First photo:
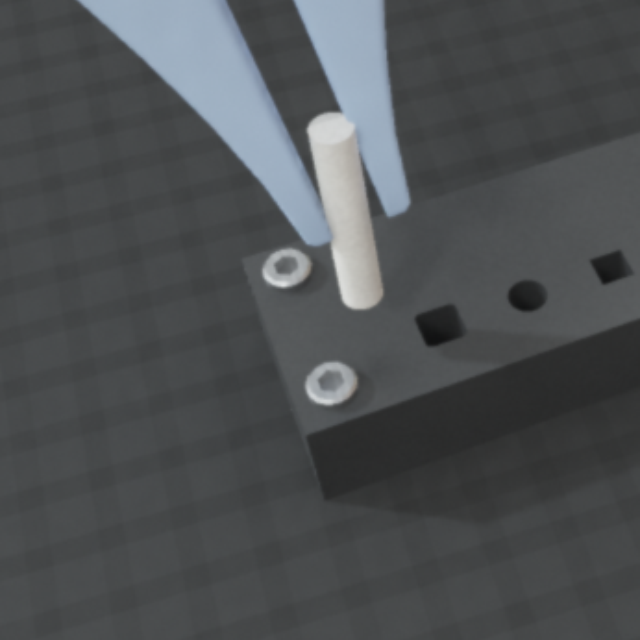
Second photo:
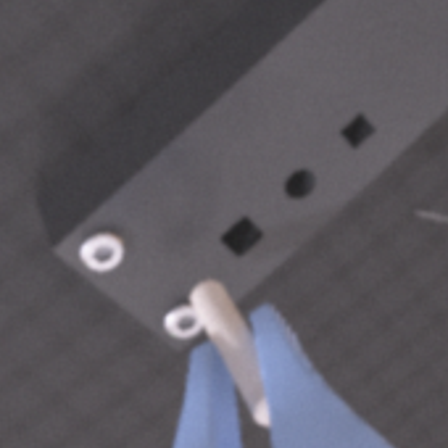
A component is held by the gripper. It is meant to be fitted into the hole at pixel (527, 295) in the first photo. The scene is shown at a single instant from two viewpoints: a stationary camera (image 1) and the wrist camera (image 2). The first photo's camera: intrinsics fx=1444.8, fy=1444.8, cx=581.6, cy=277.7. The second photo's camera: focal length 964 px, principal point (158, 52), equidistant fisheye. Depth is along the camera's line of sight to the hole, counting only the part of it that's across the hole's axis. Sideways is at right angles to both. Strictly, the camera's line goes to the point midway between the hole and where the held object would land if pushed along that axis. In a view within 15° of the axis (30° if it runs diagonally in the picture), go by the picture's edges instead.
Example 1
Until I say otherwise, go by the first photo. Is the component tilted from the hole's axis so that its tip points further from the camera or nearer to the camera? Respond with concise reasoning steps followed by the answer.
Tip at (362, 293)
30 mm back along its center line: (331, 128)
If it were straight, that would be at (331, 138)
The difference has a component of 9.8 px further from the camera
At about 6.13 px/mm, that's 9.8 / 6.13 = 1.6 mm
Its tail end leans asin(1.6 / 30) = 3° that way, so its tip points nearer to the camera
Answer: nearer
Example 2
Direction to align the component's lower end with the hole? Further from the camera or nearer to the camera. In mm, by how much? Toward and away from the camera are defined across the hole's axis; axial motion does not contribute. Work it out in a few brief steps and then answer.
The first photo: tip at (362, 293), hole at (527, 295)
The second photo: tip at (207, 295), hole at (300, 184)
Let g be the gap along the axis, d the offset away from the first photo's camera, and s the offset to the right in the first photo
s ≈ -22.3 mm
In the first photo it looks 1.5 mm out along the axis: 0.61 g + 0.79 d + 0.07 s = 1.5
In the second photo it looks 4.0 mm out along the axis: 0.6 g - 0.78 d + 0.17 s = 4.0
Solving: g = 9.0 mm, d = -3.1 mm
Answer: 3.1 mm further
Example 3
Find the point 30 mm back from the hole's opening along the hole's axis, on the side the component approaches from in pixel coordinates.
(519, 150)
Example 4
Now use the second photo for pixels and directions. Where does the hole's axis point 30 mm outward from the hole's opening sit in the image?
(383, 280)
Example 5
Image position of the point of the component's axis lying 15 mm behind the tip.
(237, 347)
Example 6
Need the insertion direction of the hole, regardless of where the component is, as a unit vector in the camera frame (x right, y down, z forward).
[-0.27, -0.34, 0.90]
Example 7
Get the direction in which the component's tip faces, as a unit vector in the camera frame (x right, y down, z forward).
[-0.25, -0.29, 0.92]
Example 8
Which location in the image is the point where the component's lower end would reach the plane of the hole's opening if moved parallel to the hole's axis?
(190, 265)
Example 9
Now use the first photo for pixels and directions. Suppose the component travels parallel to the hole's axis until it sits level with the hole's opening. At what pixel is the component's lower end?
(370, 333)
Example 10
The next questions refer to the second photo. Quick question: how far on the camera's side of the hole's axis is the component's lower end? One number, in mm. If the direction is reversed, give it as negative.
-0.8
